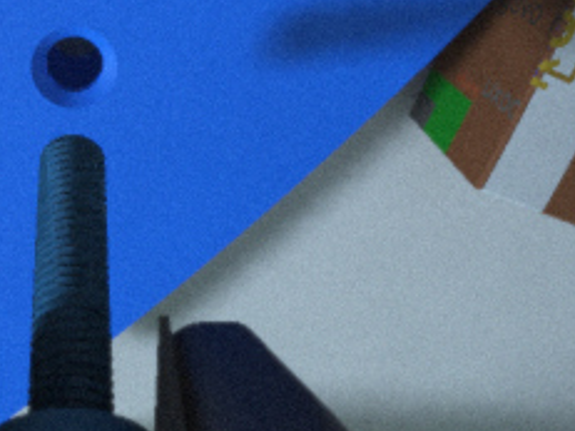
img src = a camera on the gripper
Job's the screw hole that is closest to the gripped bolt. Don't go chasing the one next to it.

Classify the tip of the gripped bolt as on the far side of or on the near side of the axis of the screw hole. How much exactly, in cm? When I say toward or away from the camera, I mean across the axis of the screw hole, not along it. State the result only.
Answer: 0.5 cm to the far side
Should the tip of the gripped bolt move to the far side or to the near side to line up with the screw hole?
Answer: Near side
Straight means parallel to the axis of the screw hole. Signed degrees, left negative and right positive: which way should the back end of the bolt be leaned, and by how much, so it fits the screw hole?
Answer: -2°
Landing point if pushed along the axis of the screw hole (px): x=75, y=100
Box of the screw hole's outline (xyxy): [44, 39, 103, 95]
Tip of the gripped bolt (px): x=72, y=158
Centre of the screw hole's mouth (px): x=74, y=68
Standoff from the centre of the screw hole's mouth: 2.0 cm
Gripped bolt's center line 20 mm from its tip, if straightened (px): x=67, y=240
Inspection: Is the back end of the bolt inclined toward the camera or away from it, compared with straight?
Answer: The back end is inclined 16° away from the camera.
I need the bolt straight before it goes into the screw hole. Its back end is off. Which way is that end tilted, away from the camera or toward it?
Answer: Away from the camera.
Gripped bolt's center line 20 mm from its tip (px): x=71, y=282
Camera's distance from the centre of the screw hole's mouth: 12.0 cm
